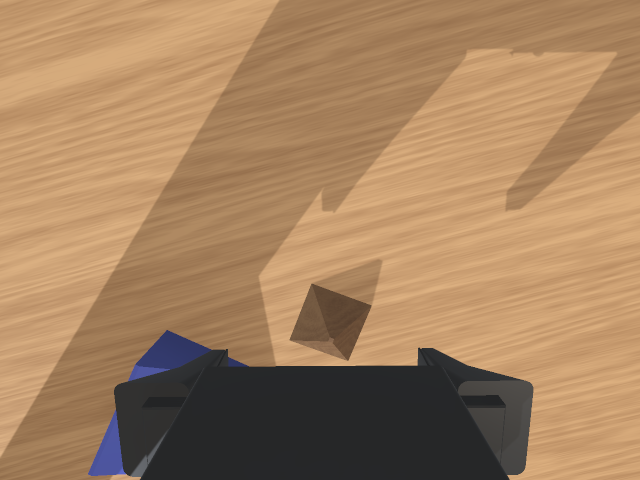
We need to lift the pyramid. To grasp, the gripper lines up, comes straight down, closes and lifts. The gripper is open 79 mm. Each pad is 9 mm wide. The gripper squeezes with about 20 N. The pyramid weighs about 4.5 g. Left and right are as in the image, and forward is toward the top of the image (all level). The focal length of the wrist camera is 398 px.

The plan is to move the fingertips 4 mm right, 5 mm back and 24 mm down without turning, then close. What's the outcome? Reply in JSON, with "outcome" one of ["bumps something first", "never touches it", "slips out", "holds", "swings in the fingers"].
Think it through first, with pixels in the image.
Open fingertips: (249, 344) and (414, 343)
Their height above the table: 14 mm
Way in: clear.
The fingers overlap it by 6 mm from their tips.
They meet a corner or a slope.
That's too steep for friction to hold.
Answer: {"outcome": "slips out"}

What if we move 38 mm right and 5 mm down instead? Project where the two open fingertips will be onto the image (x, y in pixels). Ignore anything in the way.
(319, 354) and (504, 352)

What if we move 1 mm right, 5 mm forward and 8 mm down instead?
(234, 338) and (416, 337)
